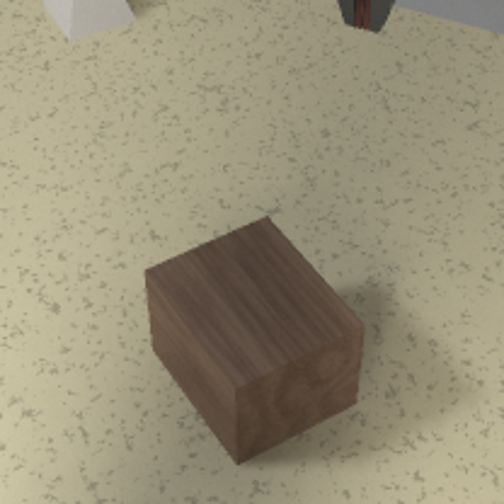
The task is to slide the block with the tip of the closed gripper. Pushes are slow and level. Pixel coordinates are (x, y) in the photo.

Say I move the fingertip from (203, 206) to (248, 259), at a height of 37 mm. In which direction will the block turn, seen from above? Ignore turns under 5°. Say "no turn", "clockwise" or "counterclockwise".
clockwise
